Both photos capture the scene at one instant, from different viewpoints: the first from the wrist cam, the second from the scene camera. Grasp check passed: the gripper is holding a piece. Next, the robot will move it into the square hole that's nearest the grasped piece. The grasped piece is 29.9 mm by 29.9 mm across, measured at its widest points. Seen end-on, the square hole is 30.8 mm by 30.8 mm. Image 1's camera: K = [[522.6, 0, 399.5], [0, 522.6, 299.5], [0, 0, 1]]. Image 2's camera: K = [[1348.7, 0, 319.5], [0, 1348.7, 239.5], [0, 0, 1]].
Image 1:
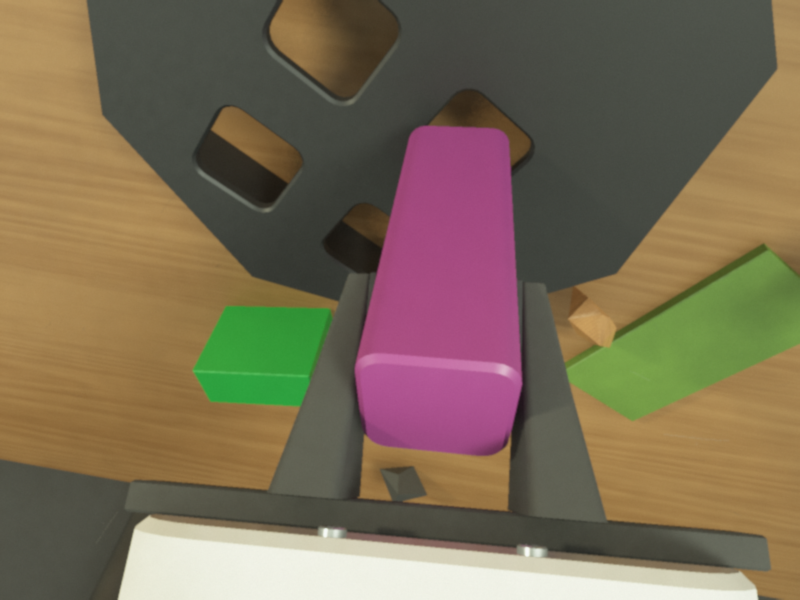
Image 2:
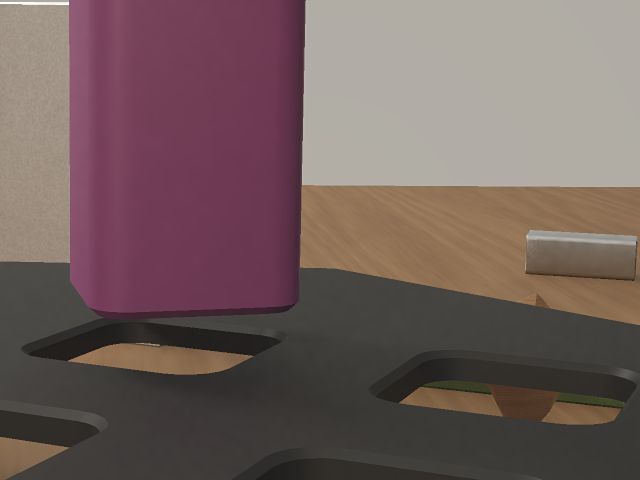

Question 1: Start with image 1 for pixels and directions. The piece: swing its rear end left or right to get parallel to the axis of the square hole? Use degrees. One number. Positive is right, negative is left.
0
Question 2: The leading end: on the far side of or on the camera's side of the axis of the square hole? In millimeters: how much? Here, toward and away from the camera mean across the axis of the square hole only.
3 mm to the far side
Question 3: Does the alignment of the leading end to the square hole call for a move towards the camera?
Yes
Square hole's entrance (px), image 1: [469, 152]
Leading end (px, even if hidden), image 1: [456, 170]
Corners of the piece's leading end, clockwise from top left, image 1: [413, 127], [506, 130], [496, 209], [413, 205]
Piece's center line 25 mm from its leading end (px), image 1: [452, 216]
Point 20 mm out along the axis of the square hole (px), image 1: [467, 185]
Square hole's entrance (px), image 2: [158, 341]
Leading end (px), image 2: [181, 297]
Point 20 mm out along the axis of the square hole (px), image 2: [159, 208]
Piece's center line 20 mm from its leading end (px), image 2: [182, 161]
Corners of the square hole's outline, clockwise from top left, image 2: [11, 352], [120, 313], [293, 332], [204, 376]
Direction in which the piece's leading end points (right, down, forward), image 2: [-0.02, 0.99, 0.15]
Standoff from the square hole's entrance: 7 mm
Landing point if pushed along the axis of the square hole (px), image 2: [180, 346]
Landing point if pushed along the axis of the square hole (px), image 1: [457, 159]
